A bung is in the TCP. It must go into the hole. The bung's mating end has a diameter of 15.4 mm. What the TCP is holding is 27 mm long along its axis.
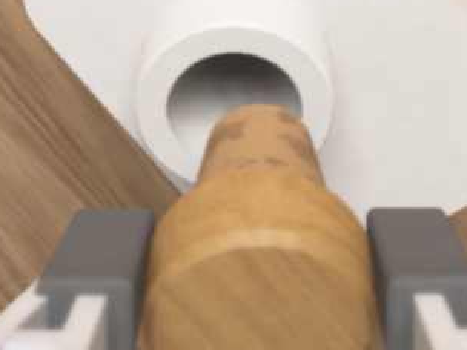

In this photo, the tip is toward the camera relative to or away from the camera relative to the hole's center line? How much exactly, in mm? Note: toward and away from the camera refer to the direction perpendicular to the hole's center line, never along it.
Toward, 1.4 mm
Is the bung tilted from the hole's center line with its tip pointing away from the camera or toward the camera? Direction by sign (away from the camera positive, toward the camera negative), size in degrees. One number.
-0.2
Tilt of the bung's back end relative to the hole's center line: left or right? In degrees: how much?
Right, 0.2°
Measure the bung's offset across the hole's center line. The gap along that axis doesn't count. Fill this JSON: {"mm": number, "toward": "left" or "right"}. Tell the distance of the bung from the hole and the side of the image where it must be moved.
{"mm": 3.0, "toward": "left"}
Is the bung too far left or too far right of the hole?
right
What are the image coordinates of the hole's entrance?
(234,110)
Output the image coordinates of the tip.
(259,149)
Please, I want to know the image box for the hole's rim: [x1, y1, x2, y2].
[166, 52, 302, 166]
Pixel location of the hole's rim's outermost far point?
(233,166)
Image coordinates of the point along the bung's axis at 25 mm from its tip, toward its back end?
(260,316)
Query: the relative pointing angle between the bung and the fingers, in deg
23.4°
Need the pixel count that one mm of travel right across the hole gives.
8.4
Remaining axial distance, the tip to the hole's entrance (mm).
9.2 mm
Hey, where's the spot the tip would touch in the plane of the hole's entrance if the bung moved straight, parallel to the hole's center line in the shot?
(260,101)
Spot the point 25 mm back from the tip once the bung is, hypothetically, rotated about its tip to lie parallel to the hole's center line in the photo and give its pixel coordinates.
(259,316)
